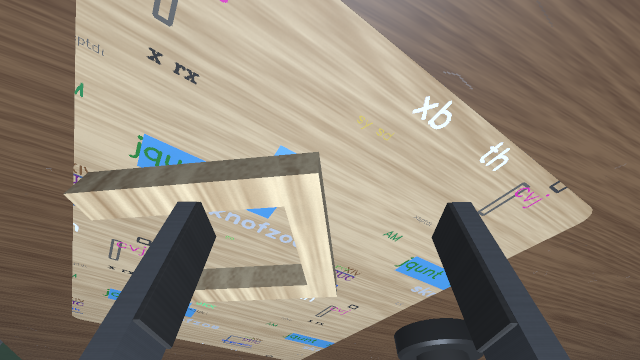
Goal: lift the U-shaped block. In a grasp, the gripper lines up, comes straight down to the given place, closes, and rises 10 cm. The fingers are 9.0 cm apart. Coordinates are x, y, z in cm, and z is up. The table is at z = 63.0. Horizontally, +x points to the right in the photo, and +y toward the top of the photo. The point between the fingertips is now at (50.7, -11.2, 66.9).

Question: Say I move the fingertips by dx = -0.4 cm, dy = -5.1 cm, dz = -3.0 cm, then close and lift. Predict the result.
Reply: It's held firmly, and lifts cleanly.
